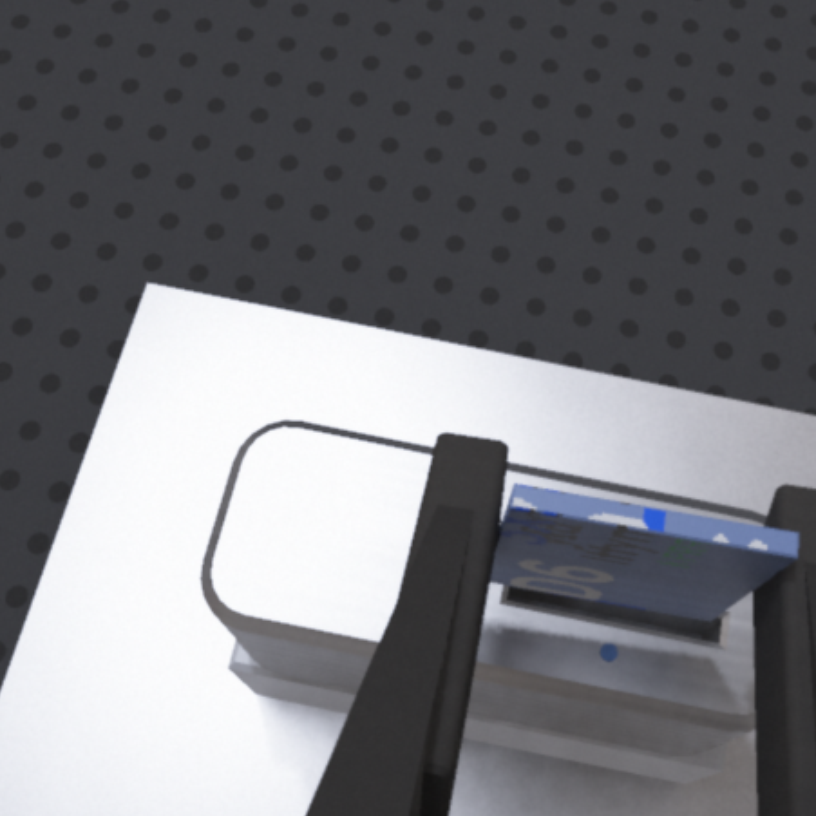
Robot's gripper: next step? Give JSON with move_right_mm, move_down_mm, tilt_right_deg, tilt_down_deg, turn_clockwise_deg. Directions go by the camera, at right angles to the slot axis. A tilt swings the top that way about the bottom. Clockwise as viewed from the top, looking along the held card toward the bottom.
{"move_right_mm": 3.3, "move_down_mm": -0.5, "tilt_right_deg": -2, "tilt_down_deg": 0, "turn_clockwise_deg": 2}
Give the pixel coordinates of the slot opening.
(615, 608)
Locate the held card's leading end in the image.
(599, 591)
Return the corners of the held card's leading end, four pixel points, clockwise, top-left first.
(488, 562), (712, 601), (710, 621), (485, 582)
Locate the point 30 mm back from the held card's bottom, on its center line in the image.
(651, 525)
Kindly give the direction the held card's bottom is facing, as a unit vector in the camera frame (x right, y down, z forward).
[-0.09, 0.44, 0.89]
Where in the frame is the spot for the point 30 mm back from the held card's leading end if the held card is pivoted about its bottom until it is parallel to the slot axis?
(641, 522)
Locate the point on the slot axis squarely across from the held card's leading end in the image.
(630, 587)
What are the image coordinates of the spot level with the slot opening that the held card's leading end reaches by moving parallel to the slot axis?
(586, 612)
